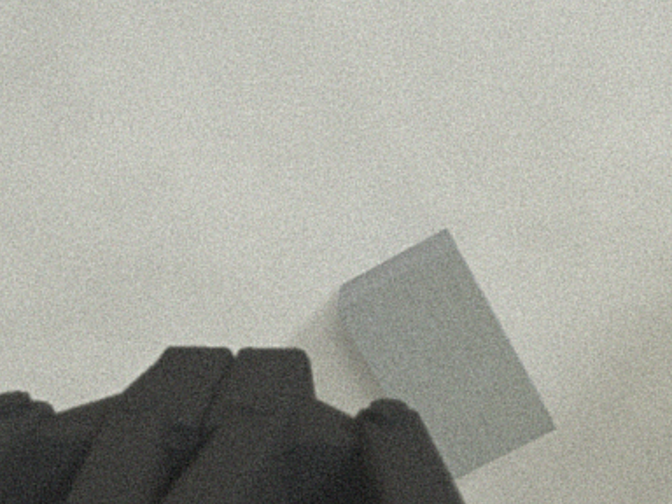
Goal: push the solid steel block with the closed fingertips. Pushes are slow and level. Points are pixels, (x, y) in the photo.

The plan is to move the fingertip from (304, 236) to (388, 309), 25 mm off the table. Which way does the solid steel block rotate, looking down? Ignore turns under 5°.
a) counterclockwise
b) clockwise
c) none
c
